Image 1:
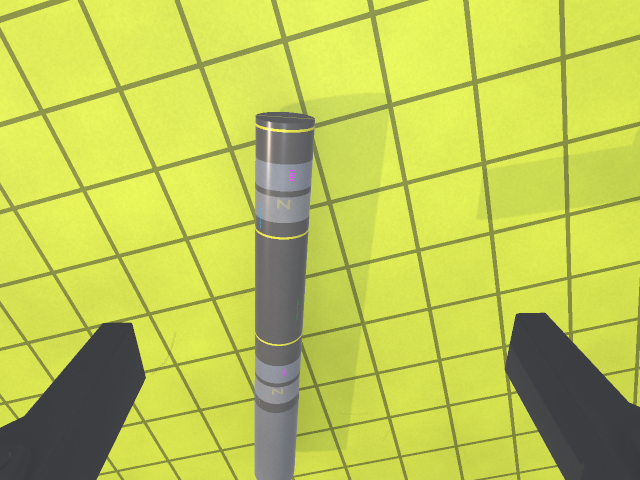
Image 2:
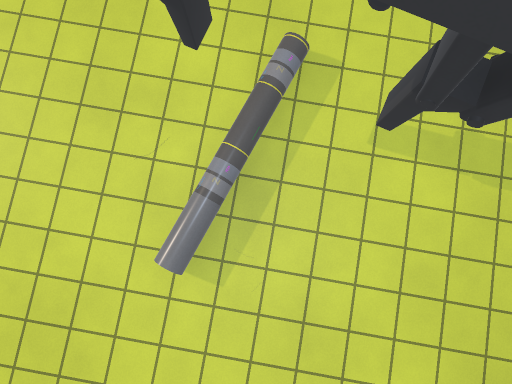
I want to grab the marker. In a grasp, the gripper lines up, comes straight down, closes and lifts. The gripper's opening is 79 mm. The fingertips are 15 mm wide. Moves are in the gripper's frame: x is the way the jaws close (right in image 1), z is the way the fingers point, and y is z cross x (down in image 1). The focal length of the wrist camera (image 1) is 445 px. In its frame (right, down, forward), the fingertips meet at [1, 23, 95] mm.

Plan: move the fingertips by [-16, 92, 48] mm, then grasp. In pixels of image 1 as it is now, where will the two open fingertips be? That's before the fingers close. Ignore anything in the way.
[188, 453] and [385, 449]

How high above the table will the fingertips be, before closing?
6 mm

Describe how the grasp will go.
It's held firmly, and lifts cleanly.

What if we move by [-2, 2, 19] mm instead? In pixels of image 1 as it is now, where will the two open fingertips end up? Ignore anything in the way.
[160, 308] and [471, 300]

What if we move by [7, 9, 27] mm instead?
[207, 311] and [492, 304]

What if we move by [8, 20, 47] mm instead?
[225, 304] and [467, 299]

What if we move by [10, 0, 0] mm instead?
[184, 351] and [554, 343]

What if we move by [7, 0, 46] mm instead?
[216, 251] and [474, 245]

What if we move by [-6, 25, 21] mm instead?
[161, 372] and [442, 366]
